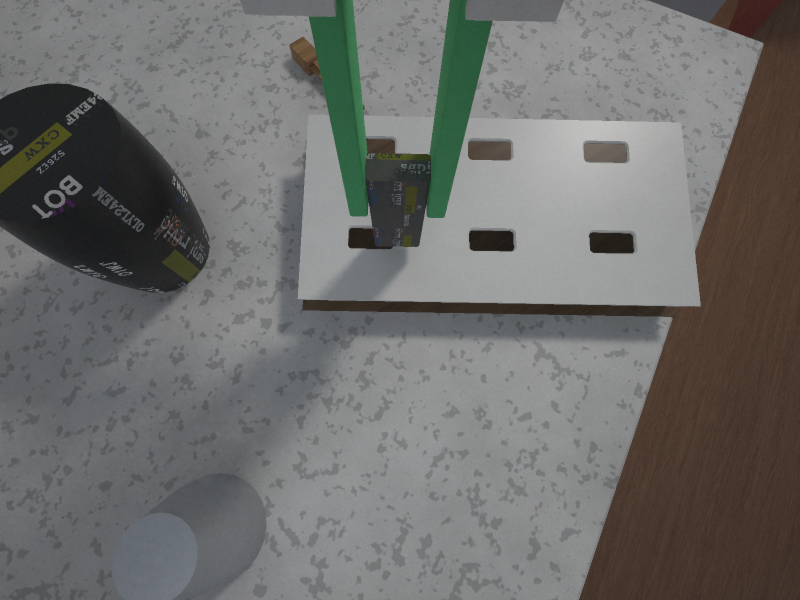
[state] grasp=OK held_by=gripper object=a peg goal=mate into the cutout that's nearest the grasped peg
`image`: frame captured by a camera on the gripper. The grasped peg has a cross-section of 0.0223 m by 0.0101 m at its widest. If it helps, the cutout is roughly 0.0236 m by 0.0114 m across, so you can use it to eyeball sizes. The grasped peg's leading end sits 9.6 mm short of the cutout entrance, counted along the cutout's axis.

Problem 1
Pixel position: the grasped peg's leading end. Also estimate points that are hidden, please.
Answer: (397, 236)
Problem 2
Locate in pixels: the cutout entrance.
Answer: (370, 237)
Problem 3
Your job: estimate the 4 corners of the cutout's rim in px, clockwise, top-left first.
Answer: (348, 226), (393, 227), (393, 248), (347, 247)
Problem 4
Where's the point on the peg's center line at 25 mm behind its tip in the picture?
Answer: (397, 218)
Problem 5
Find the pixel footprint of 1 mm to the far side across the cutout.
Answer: 1.8
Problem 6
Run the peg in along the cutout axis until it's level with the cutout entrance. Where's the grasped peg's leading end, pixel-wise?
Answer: (397, 242)
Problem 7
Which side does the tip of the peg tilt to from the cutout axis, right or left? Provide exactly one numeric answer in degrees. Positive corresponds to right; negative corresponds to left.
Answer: 0
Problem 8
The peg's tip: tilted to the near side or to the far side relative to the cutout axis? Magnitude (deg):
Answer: 0°
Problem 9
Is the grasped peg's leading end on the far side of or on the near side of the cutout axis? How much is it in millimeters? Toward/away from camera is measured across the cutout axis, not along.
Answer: 3.7 mm to the near side
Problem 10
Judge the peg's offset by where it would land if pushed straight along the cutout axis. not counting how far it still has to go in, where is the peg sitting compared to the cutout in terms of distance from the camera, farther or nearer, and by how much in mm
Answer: nearer, 3.7 mm
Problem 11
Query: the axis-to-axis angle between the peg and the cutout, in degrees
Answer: 0
